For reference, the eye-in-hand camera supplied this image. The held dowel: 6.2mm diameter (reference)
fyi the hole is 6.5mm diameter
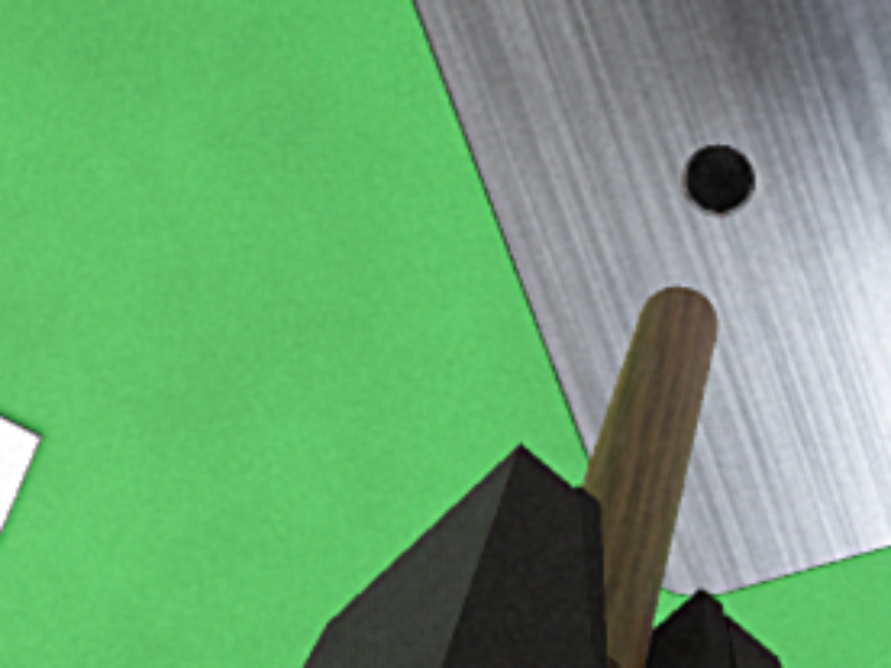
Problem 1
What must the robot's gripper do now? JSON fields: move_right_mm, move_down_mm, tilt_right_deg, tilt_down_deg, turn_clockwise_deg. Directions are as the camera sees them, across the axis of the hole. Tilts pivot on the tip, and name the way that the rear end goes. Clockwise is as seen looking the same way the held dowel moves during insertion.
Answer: {"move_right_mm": 0.0, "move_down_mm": 0.1, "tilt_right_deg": 0, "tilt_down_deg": 0, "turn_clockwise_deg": 0}
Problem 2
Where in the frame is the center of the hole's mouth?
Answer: [718, 181]
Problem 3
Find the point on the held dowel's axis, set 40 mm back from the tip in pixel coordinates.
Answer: [625, 516]
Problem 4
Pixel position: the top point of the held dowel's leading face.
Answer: [678, 286]
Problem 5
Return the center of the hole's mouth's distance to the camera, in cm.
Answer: 21.7 cm
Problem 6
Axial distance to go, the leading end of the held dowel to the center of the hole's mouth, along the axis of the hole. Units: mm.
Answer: Hard to tell from nearly end-on: about 33 to 56 mm. A look from the side would settle it.
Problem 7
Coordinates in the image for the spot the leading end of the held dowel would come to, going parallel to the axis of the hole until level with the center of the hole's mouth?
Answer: [718, 180]
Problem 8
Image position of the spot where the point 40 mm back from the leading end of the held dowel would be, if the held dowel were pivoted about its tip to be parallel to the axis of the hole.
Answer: [625, 516]
